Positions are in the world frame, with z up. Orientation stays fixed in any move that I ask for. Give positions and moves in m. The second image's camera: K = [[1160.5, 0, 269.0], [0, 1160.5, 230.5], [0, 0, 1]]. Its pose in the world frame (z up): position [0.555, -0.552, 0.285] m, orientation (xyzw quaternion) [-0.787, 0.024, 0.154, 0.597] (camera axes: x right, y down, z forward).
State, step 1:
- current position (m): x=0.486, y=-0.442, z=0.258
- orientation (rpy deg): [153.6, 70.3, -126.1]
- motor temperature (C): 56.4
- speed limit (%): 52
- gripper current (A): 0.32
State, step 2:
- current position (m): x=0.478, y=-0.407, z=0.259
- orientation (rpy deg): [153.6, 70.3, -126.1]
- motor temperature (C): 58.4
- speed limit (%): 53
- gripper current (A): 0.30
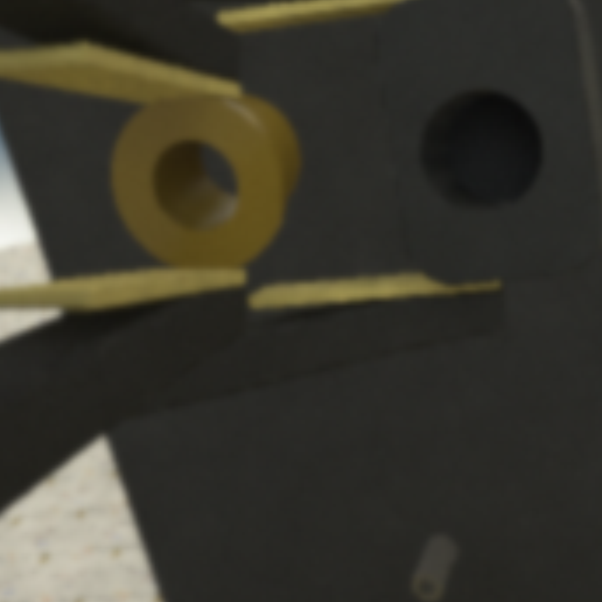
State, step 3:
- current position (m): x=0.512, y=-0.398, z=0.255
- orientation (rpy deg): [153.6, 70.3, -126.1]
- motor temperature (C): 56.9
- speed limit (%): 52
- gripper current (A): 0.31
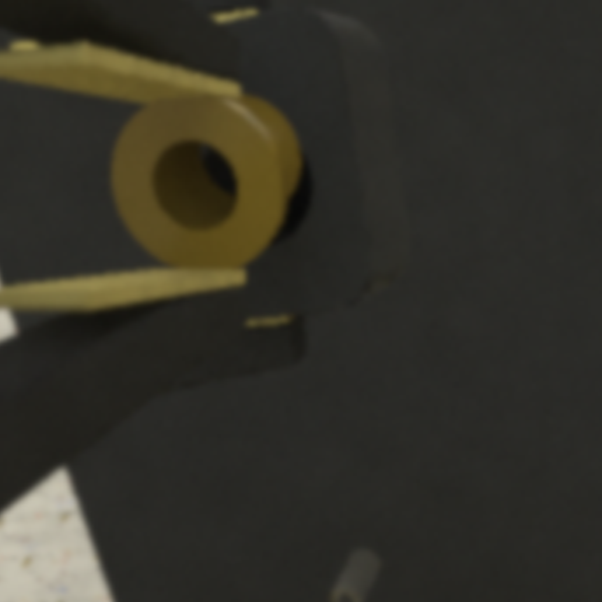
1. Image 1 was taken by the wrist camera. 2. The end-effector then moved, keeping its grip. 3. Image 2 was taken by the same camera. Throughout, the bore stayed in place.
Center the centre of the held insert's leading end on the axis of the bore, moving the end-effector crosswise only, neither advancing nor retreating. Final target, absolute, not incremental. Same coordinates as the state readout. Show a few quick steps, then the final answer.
Now at x=0.512, y=-0.398, z=0.255
Move by x=-0.002, y=-0.001, z=-0.005
x: 0.512 - 0.002 = 0.510
y: -0.398 - 0.001 = -0.399
z: 0.255 - 0.005 = 0.250
=> x=0.510, y=-0.399, z=0.250

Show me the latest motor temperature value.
56.9 C
